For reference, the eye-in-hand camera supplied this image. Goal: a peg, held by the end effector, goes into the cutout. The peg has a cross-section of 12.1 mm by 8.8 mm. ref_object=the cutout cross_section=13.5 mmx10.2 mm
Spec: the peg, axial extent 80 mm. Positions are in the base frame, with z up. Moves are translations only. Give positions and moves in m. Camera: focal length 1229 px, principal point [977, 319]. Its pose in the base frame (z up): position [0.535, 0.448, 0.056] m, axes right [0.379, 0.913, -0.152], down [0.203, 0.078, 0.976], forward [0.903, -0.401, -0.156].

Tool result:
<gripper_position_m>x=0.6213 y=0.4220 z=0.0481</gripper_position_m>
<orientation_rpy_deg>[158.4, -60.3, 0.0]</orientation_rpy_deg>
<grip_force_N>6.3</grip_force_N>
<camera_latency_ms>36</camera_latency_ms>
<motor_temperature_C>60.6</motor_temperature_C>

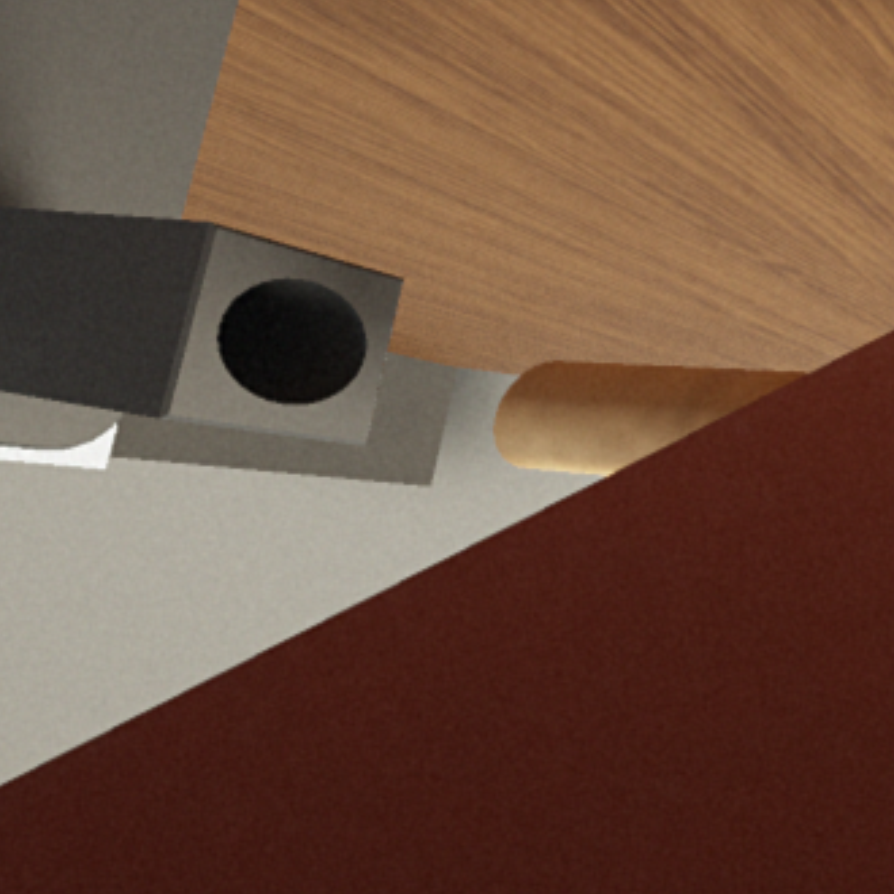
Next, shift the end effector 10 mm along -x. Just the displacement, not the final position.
x=-0.0100 y=0.0000 z=0.0000
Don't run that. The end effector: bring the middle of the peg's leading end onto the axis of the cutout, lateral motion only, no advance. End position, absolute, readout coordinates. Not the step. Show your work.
Now at x=0.6213 y=0.4220 z=0.0481
Move by x=-0.0146 y=0.0000 z=-0.0024
x: 0.6213 - 0.0146 = 0.6067
y: 0.4220 + 0.0000 = 0.4220
z: 0.0481 - 0.0024 = 0.0457
Answer: x=0.6067 y=0.4220 z=0.0457
